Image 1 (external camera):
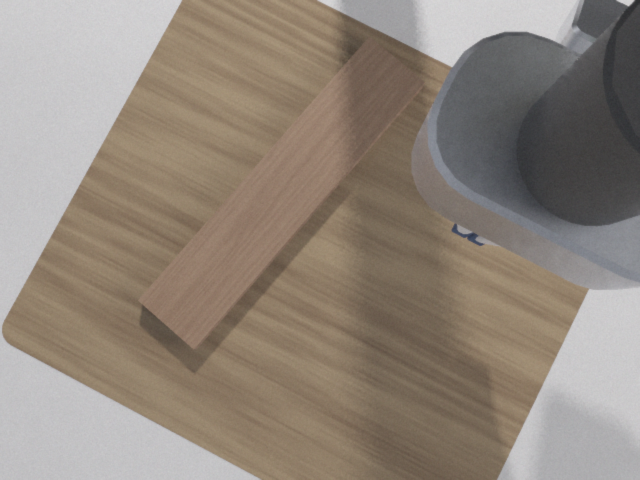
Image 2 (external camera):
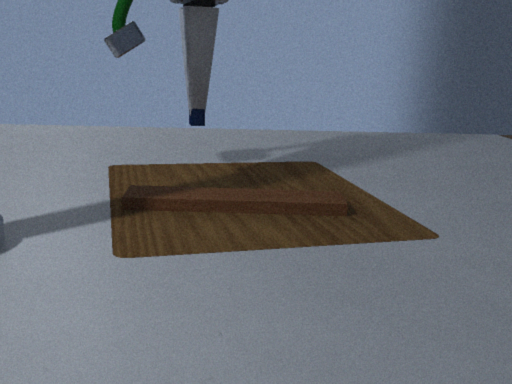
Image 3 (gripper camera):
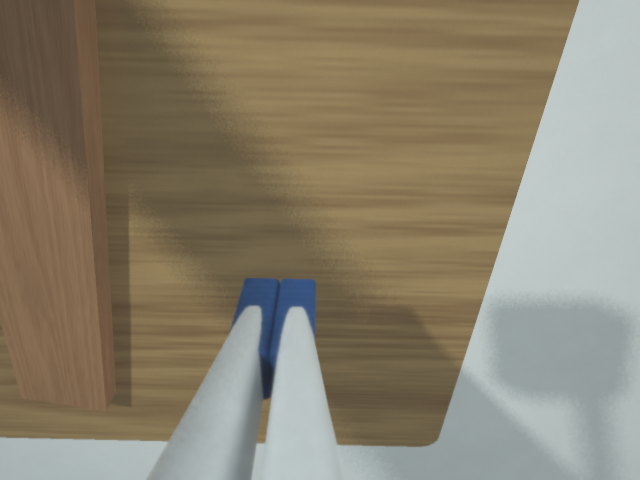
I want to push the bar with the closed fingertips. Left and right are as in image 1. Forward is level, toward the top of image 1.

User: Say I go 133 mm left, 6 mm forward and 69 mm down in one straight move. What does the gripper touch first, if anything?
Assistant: The bar
